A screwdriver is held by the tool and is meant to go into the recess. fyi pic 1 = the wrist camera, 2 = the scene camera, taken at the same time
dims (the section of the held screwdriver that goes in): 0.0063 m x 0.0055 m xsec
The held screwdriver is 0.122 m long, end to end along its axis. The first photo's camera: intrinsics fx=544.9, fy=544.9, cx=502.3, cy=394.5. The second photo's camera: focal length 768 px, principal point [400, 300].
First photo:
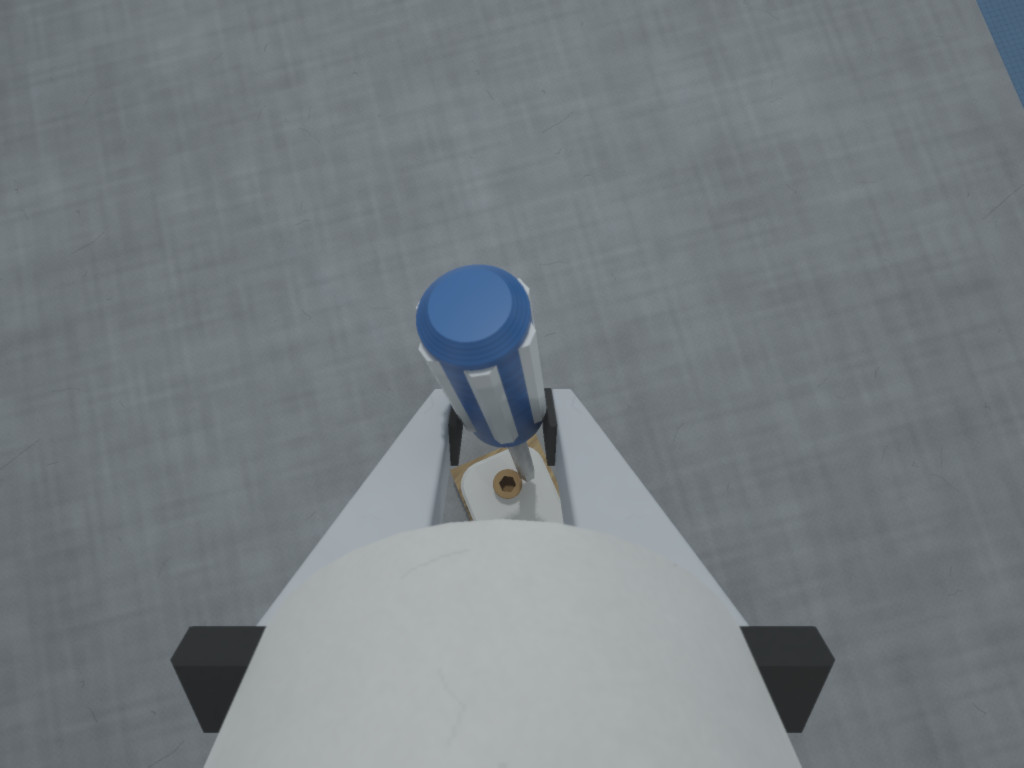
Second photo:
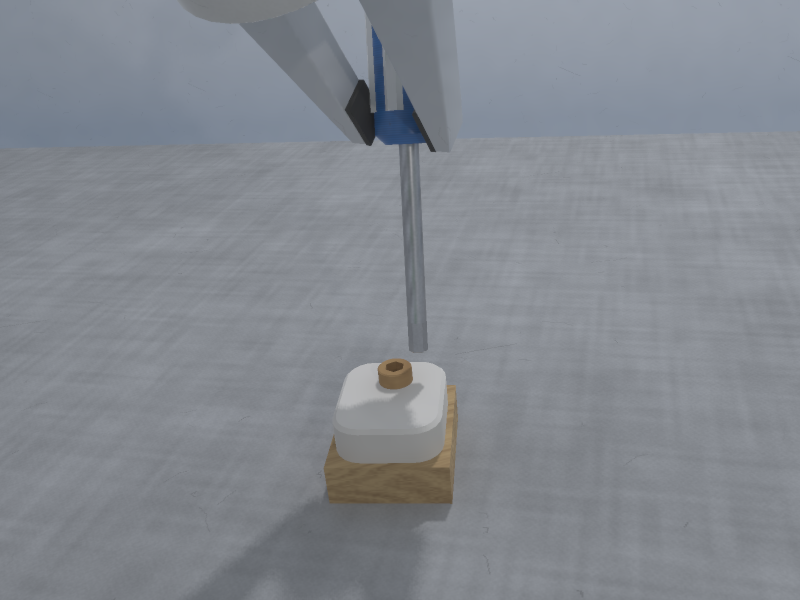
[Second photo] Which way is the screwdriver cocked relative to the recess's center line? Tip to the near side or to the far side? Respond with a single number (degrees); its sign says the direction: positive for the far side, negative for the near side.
-15

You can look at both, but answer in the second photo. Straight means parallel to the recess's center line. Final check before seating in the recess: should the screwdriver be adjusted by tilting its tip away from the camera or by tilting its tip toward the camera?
It should be adjusted by tilting its tip 15° away from the camera.

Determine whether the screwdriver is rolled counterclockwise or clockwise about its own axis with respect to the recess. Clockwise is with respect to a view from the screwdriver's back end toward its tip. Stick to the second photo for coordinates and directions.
Clockwise

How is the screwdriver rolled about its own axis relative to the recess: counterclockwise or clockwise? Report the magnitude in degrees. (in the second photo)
Clockwise, 23 deg

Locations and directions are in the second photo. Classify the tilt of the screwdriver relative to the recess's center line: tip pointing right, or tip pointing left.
Left

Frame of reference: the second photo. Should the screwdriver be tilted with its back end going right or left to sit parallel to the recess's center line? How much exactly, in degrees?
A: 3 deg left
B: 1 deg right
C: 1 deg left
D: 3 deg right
A

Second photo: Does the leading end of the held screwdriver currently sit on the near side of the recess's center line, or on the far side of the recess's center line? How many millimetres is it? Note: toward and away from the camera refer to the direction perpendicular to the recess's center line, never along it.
Near side, 1 mm
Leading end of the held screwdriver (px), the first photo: [527, 474]
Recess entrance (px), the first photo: [507, 484]
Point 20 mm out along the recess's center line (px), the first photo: [506, 485]
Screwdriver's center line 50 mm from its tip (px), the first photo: [513, 433]
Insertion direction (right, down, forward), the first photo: [0.03, 0.14, 0.99]
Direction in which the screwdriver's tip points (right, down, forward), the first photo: [0.12, 0.37, 0.92]
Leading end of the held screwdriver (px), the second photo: [418, 350]
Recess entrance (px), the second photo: [394, 366]
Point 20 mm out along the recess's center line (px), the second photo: [388, 313]
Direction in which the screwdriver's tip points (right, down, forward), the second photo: [0.05, 0.98, 0.20]
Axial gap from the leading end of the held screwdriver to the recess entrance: 6 mm
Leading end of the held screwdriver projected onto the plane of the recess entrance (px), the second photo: [419, 365]
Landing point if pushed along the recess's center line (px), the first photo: [527, 474]

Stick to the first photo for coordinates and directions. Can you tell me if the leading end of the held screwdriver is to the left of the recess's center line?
No

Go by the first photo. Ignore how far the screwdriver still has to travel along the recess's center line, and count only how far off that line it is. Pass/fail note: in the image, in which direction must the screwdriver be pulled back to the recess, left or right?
Left

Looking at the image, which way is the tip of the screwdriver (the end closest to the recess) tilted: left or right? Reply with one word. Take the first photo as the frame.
right

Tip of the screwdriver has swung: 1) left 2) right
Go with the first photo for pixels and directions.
2
